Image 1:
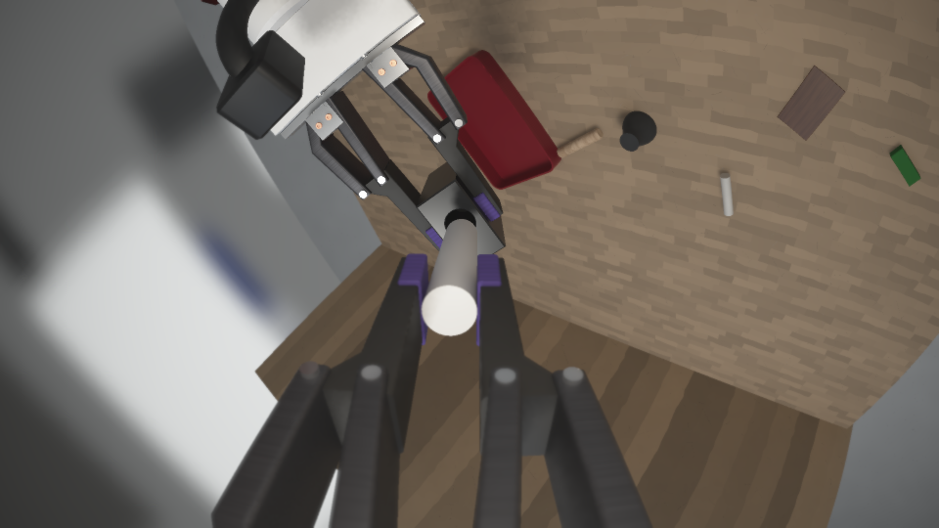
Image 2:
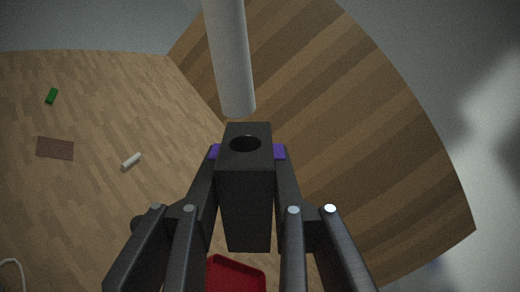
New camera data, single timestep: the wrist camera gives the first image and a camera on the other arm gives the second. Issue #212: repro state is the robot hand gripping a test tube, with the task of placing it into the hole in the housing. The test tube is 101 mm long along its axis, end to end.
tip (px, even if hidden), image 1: [461, 234]
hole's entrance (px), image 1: [460, 223]
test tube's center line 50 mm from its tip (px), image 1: [457, 261]
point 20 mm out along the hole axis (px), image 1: [459, 237]
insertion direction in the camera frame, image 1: [0.01, -0.47, 0.88]
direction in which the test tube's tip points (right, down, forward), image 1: [0.02, -0.31, 0.95]
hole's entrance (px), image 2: [244, 142]
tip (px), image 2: [239, 110]
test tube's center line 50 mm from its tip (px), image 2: [224, 13]
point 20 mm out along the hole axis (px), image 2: [243, 110]
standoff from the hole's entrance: 20.1 mm
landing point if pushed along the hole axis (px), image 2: [240, 143]
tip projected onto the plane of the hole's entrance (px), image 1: [462, 220]
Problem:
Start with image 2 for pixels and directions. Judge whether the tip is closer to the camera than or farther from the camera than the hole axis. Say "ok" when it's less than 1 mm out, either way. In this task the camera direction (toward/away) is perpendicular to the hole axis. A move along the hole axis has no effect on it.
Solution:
ok
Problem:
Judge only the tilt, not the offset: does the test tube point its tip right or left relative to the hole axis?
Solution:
right
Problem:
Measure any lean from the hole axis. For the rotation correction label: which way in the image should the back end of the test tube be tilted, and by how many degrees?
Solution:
Right, 6°
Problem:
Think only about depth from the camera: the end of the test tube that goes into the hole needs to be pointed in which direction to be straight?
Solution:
Toward the camera
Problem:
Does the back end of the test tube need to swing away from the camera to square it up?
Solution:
Yes
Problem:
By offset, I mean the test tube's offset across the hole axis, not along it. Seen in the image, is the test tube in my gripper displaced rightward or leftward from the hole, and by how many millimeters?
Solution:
Leftward, 2.3 mm
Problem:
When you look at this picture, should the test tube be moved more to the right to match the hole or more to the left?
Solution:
right
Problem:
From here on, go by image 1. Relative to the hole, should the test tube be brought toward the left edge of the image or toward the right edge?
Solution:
It should be brought toward the left edge.
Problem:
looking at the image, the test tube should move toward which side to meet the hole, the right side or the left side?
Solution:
the left side
